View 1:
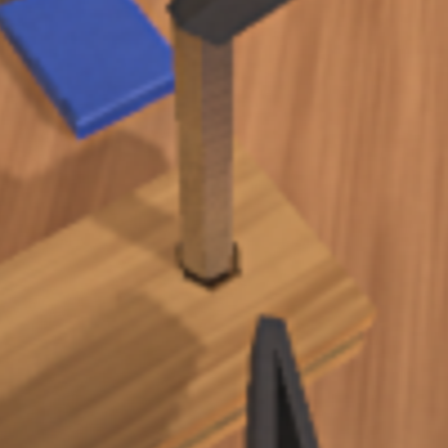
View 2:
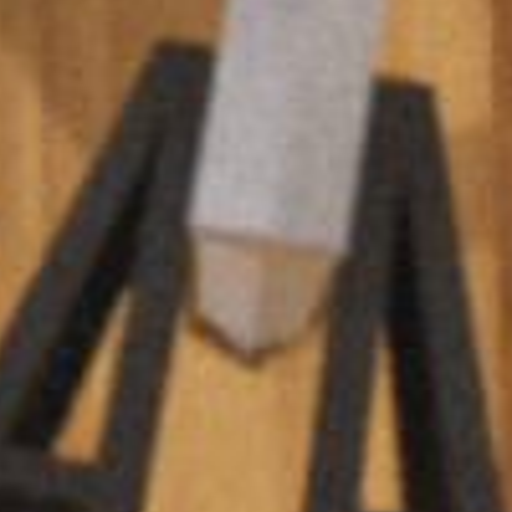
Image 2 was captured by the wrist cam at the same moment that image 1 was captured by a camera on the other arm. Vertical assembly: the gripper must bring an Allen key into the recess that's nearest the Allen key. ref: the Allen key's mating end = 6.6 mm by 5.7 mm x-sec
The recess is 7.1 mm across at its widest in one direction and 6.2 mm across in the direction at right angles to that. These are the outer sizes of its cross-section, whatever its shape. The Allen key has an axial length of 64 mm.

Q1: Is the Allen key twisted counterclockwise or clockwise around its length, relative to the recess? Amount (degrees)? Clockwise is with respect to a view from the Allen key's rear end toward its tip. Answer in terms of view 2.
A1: clockwise, 10°

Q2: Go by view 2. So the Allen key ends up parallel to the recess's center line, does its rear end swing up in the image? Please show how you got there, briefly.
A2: Tip at (258, 291)
50 mm back along its center line: (275, 188)
If it were straight, that would be at (181, 250)
The difference has a component of 61.6 px up in the image
At about 25.15 px/mm, that's 61.6 / 25.15 = 2.4 mm
Its rear end leans asin(2.4 / 50) = 3° that way, so its tip points down in the image
Final answer: no

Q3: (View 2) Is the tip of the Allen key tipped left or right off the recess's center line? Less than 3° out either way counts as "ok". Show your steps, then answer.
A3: Tip at (258, 291)
50 mm back along its center line: (275, 188)
If it were straight, that would be at (181, 250)
The difference has a component of 93.3 px right
At about 24.74 px/mm, that's 93.3 / 24.74 = 3.8 mm
Its rear end leans asin(3.8 / 50) = 4° that way, so its tip points left
Final answer: left
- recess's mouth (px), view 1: (207, 260)
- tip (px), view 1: (207, 257)
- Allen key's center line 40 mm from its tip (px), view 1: (204, 49)
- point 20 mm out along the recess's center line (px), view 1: (221, 174)
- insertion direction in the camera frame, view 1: [0.00, 0.56, 0.83]
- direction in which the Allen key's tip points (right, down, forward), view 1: [0.08, 0.59, 0.81]
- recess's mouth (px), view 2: (256, 291)
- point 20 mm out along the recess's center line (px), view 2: (230, 277)
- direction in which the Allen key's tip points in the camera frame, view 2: [0.00, 0.27, 0.96]
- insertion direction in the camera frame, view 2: [0.08, 0.22, 0.97]
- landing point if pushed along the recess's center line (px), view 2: (258, 292)
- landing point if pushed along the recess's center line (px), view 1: (207, 259)
